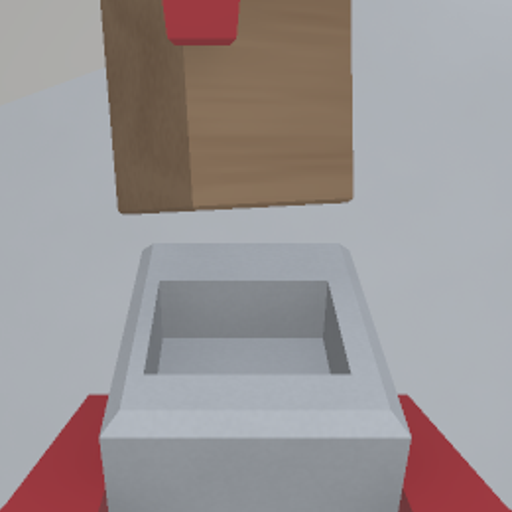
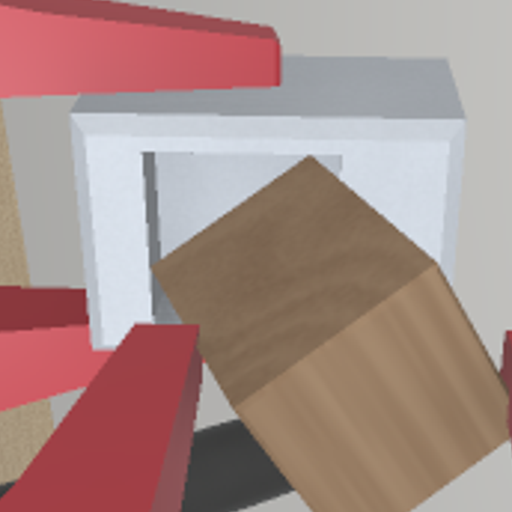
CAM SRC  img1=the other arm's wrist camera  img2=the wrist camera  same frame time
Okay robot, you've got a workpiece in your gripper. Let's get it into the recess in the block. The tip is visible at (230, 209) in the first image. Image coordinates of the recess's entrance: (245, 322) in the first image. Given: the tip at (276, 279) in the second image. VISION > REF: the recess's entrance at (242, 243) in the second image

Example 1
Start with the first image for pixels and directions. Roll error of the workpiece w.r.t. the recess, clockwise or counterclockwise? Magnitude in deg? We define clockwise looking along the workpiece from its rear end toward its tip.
Counterclockwise, 30°
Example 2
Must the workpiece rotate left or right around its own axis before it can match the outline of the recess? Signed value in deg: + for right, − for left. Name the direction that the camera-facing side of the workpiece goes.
-30
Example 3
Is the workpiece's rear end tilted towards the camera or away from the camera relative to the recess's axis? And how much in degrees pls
Away, 21°
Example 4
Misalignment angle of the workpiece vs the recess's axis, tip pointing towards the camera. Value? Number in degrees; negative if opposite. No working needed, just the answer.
21
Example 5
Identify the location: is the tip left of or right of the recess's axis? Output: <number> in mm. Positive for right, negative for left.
-2
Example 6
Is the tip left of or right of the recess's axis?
Left
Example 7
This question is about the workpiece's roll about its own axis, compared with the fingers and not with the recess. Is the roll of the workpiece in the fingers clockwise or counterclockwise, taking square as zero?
Counterclockwise
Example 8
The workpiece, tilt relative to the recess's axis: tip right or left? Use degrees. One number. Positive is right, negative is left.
3
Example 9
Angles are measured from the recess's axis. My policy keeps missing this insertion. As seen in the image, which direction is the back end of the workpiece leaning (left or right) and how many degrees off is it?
Left, 3 degrees
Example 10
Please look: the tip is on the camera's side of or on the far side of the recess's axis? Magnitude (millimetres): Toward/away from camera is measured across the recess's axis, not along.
Far side, 5 mm
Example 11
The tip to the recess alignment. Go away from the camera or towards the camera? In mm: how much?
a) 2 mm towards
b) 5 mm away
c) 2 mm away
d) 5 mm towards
d
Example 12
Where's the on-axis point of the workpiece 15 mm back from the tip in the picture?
(224, 83)
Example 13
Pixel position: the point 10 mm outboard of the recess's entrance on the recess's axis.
(246, 253)
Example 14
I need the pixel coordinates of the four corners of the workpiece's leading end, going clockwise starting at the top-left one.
(123, 214), (256, 207), (347, 202), (195, 211)
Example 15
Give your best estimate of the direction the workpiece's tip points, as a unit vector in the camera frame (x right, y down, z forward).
[0.05, 0.97, 0.23]
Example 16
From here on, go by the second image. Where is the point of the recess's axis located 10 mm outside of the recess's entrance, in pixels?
(236, 278)
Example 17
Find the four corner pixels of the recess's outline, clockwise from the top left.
(141, 151), (340, 155), (335, 327), (153, 324)
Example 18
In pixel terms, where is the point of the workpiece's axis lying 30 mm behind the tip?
(376, 401)
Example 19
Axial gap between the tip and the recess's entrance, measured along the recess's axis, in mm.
14 mm
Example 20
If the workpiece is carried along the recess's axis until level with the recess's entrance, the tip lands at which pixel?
(281, 230)
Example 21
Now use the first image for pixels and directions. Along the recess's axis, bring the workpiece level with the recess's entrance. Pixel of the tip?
(230, 304)
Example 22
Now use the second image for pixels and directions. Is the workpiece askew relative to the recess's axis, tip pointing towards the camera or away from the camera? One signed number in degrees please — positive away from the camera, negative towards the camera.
6
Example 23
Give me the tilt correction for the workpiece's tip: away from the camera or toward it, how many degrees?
Toward the camera, 6°
